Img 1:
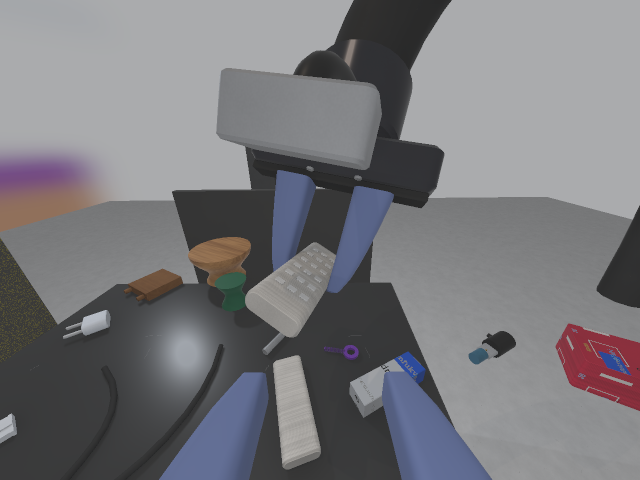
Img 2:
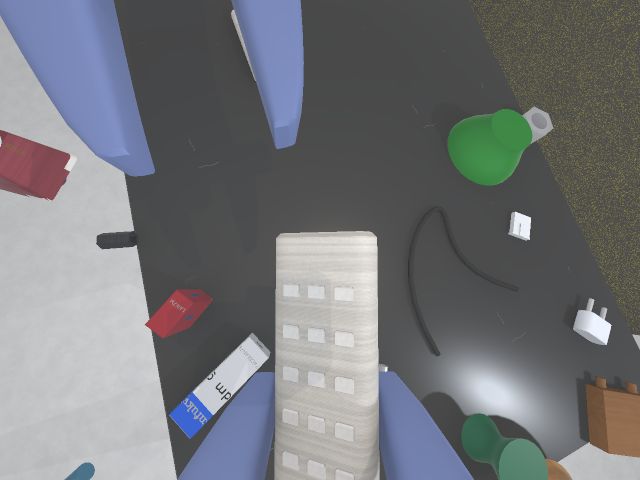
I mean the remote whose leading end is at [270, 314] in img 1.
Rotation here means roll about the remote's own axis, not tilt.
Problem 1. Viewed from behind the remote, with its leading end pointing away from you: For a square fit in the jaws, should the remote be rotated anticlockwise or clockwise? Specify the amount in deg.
Clockwise, 20°

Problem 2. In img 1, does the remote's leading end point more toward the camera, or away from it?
Toward

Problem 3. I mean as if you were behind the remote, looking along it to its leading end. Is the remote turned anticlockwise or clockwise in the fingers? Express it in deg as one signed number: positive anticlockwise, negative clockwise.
20
